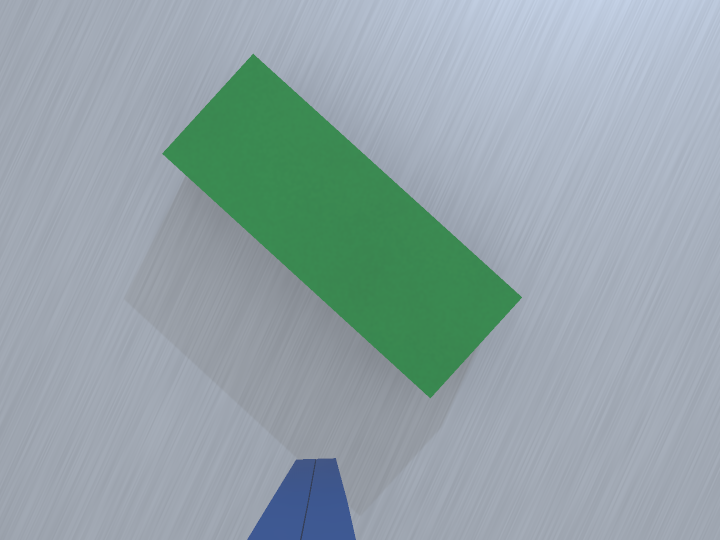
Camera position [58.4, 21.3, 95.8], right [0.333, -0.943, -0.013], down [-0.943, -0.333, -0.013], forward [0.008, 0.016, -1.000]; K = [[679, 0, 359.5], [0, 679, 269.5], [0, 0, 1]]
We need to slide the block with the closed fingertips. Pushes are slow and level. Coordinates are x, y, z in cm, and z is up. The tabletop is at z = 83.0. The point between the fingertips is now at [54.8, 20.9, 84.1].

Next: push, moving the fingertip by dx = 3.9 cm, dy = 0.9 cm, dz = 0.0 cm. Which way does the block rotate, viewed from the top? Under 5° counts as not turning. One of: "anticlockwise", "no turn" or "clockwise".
anticlockwise

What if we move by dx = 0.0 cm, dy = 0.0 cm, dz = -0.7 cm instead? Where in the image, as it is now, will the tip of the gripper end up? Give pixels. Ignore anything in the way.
[320, 469]
